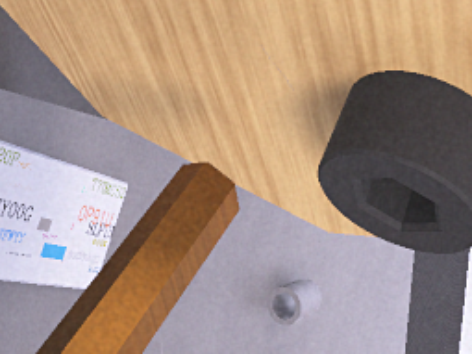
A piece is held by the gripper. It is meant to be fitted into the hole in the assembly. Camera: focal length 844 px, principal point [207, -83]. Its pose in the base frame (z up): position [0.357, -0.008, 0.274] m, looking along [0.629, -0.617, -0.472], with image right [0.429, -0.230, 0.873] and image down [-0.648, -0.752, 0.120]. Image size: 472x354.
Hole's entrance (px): [396, 205]
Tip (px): [213, 183]
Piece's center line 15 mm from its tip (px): [137, 287]
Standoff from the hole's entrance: 3.2 mm
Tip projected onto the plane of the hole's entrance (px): [224, 160]
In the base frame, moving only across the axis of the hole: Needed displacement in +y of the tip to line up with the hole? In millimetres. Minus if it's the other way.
1.0
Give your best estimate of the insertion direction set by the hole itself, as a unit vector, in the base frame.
[1.00, 0.00, 0.00]
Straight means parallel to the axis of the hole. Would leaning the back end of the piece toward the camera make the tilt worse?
Yes
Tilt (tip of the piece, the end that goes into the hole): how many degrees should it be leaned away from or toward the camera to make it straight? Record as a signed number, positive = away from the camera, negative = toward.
-7°
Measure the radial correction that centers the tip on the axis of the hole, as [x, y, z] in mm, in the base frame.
[0.0, 1.0, 20.9]
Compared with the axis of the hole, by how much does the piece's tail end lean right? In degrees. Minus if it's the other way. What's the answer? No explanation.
-8
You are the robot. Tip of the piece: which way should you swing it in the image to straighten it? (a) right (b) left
b
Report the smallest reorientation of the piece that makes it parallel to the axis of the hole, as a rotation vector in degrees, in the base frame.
[0, 5, 9]
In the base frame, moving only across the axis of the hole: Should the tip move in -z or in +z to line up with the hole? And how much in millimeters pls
+z, 20.9 mm
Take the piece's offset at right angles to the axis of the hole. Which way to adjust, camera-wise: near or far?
Near.
